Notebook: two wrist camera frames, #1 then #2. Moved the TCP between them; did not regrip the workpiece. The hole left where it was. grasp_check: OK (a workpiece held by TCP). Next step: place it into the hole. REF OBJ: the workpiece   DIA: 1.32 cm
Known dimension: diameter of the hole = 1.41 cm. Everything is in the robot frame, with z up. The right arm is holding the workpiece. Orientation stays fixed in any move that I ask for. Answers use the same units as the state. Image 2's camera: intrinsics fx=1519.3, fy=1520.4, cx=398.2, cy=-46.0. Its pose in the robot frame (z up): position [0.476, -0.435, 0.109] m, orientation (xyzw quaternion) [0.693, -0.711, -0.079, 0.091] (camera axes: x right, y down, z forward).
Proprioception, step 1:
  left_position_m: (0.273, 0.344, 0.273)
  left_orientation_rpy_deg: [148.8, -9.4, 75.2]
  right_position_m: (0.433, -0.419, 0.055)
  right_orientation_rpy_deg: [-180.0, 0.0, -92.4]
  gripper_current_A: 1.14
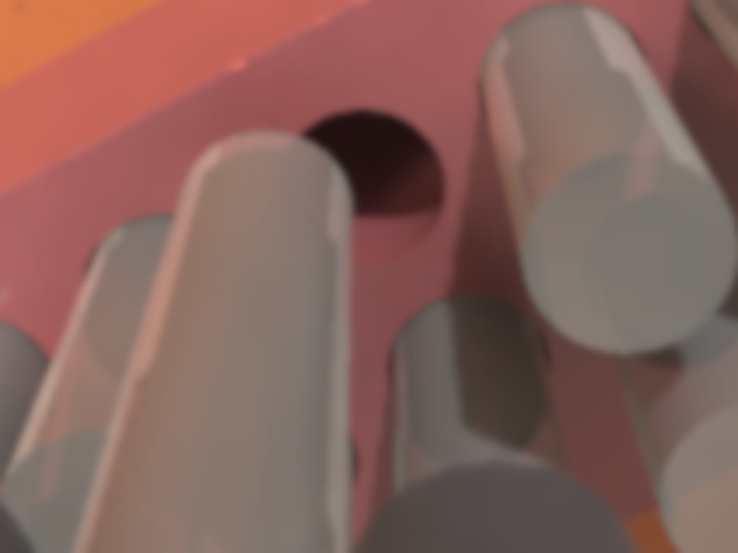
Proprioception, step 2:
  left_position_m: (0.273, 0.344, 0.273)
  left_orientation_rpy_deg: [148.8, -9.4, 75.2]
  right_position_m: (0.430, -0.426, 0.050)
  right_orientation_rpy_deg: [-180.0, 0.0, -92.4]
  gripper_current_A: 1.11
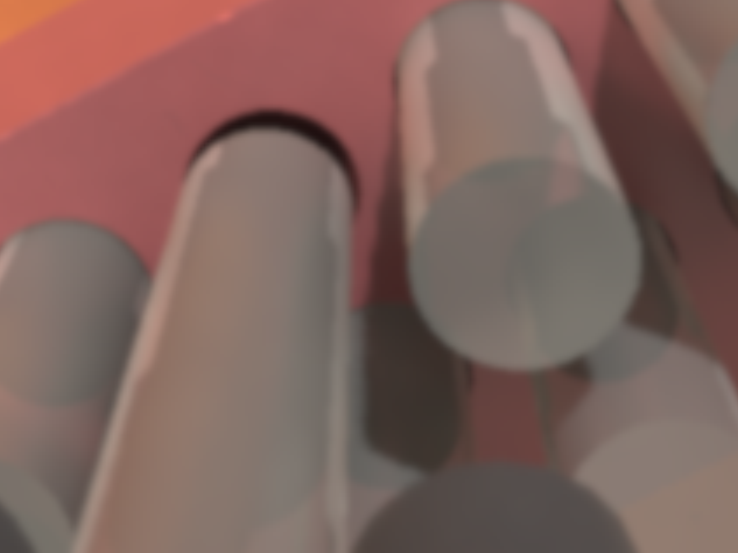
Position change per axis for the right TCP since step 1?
(-0.003, -0.007, -0.005)

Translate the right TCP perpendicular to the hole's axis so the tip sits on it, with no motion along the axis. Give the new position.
(0.430, -0.426, 0.050)

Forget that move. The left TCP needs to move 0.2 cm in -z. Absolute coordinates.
(0.273, 0.344, 0.271)
